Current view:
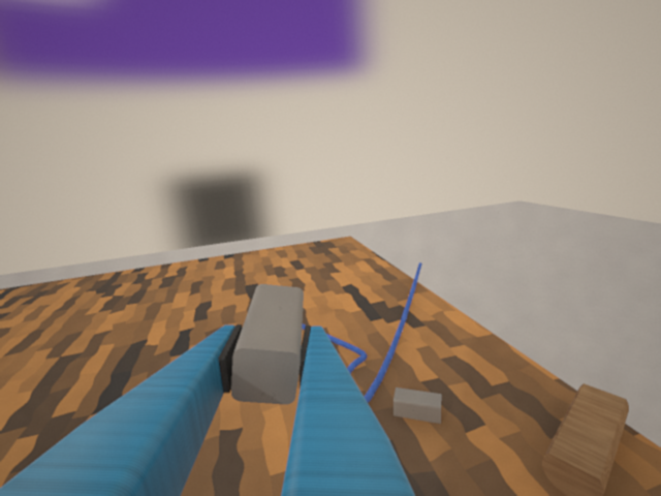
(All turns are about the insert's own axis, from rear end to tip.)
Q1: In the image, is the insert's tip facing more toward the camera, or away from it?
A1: Away
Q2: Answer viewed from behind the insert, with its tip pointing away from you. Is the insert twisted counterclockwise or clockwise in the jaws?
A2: Clockwise
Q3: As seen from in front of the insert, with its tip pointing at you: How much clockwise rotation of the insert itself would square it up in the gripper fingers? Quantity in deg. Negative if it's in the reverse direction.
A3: 9
